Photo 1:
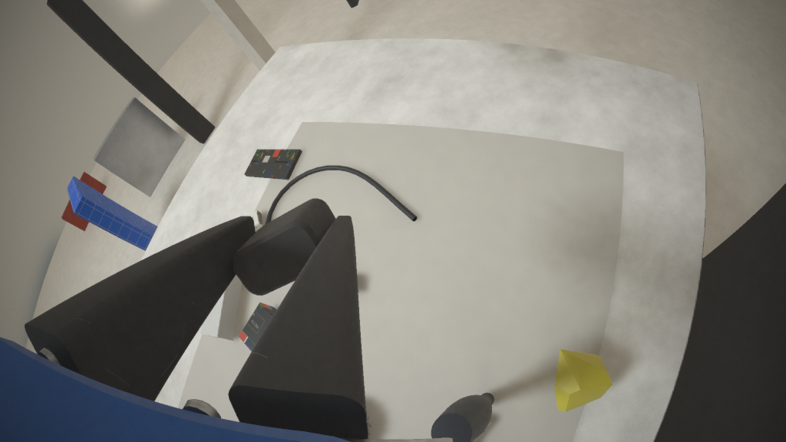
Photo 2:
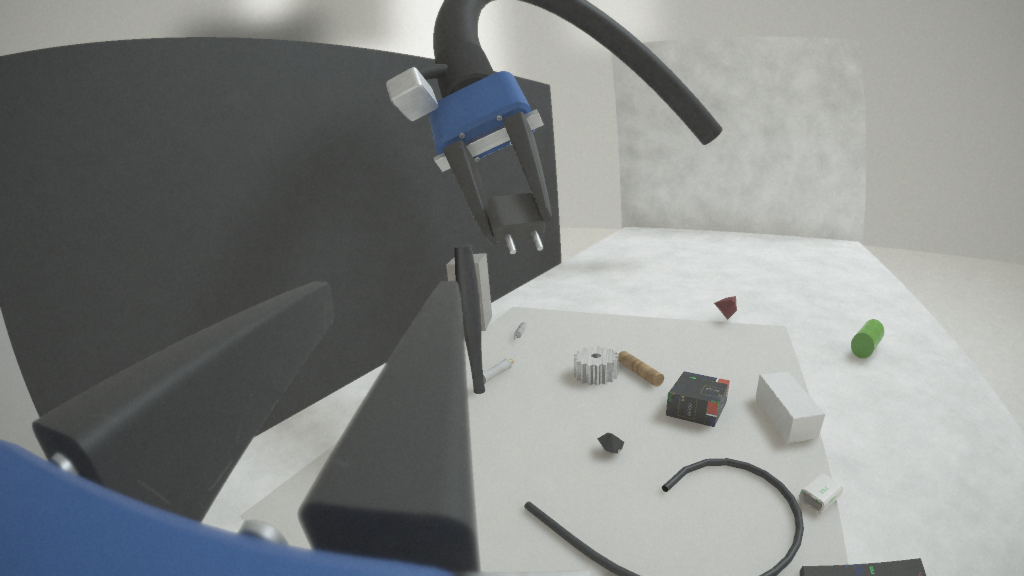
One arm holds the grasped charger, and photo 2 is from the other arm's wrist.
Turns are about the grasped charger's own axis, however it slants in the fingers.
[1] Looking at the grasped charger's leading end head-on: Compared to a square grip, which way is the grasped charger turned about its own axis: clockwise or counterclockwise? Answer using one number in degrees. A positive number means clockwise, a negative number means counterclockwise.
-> 27.3
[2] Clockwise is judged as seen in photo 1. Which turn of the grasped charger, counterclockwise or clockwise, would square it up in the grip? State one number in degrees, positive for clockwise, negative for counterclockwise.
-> 27.3
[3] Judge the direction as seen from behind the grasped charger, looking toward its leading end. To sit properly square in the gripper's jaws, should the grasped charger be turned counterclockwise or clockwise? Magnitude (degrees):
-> Clockwise, 27.3°
